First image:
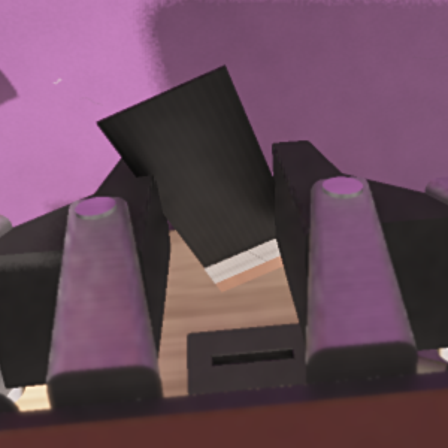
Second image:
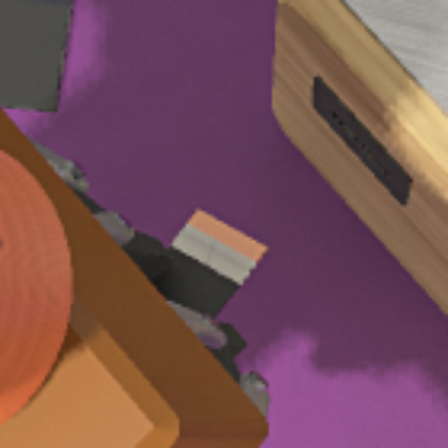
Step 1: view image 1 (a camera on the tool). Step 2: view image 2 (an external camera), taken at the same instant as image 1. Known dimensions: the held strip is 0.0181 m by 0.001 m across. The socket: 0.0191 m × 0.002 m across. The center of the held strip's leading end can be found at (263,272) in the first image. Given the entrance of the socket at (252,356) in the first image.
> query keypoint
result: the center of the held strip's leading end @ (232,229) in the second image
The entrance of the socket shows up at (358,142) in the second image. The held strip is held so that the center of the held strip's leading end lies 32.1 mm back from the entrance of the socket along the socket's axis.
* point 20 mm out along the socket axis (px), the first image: (252,322)
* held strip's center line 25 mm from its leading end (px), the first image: (223,202)
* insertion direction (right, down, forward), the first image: [0.04, 0.69, 0.72]
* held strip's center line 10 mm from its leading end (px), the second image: (205,265)
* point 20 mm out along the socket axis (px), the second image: (285,195)
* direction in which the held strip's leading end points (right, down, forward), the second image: [0.56, -0.76, 0.34]
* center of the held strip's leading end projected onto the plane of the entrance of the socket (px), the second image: (349,143)
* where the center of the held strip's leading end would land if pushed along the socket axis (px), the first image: (261,335)

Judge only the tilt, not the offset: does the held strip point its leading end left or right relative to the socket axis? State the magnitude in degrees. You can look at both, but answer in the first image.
right, 16.0 deg

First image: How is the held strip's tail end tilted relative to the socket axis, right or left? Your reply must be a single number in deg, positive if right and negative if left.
-16.0

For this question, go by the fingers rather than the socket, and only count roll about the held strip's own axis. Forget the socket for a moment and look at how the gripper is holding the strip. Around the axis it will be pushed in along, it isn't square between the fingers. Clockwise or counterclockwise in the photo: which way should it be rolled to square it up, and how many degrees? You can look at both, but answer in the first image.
clockwise, 11.2 degrees

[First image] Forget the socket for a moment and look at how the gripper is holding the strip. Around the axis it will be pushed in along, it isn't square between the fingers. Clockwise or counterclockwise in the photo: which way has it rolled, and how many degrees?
counterclockwise, 11.2 degrees

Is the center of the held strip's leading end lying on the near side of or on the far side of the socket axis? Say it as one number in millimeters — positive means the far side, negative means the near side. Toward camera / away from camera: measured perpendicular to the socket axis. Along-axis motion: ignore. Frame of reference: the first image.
5

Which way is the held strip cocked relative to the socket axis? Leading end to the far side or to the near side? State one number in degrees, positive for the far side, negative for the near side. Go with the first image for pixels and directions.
1.2

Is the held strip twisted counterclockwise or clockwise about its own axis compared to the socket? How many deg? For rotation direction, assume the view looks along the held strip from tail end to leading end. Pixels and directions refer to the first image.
counterclockwise, 11.3 deg

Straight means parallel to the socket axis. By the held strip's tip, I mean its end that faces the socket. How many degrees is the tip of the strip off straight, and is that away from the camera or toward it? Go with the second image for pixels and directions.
4.2°, away from the camera

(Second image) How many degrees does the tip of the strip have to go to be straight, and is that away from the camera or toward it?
4.2°, toward the camera

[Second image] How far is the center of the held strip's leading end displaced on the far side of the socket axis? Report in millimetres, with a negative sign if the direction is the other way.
5

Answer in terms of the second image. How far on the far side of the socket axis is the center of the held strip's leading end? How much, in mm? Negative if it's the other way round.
5
